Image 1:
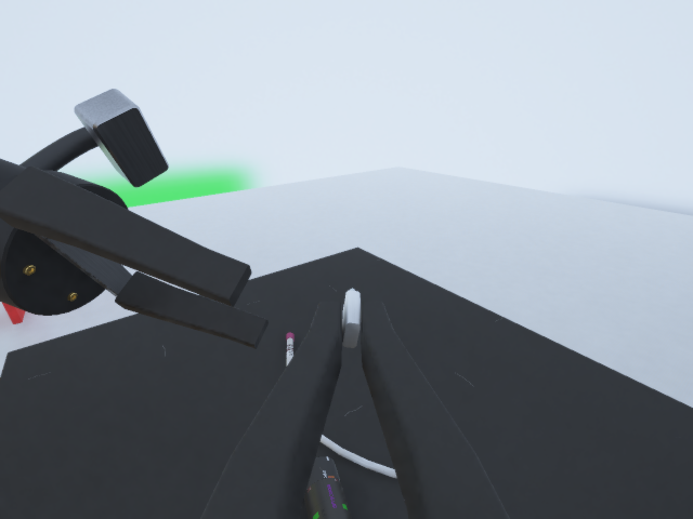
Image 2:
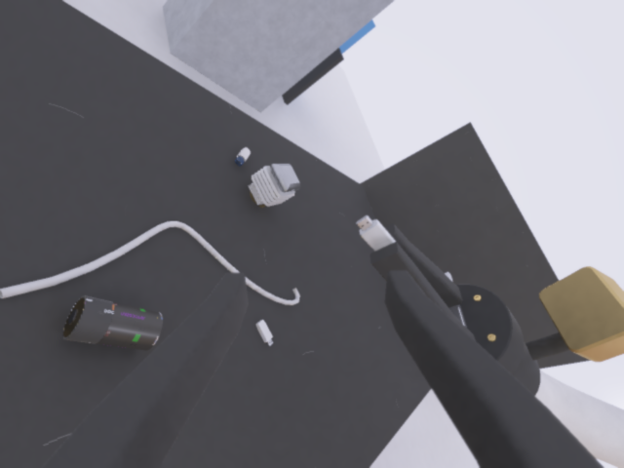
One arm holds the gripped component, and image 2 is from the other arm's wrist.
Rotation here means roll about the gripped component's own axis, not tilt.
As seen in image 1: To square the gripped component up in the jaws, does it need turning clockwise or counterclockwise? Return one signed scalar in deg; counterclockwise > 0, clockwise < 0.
+10

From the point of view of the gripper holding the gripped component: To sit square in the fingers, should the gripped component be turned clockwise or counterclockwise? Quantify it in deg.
counterclockwise, 10°

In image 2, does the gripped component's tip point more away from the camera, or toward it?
toward
